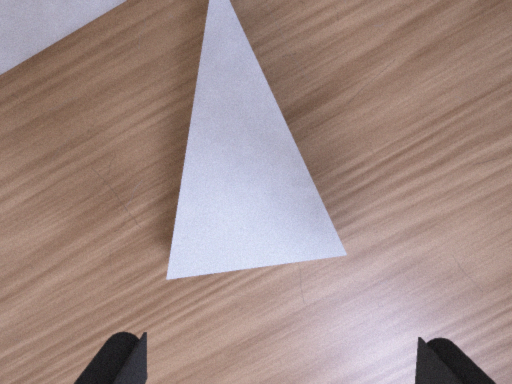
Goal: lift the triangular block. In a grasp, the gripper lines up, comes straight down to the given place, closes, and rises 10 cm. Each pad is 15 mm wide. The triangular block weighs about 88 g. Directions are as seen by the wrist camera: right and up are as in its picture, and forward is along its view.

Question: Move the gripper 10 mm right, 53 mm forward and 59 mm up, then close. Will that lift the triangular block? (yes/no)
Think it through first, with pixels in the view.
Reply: Open fingertips: (205, 170) and (389, 174)
Their height above the table: 9 mm
Way in: a finger hits the triangular block at (181, 180).
Answer: no

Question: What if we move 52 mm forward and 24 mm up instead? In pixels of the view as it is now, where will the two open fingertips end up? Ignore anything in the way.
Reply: (181, 248) and (365, 252)
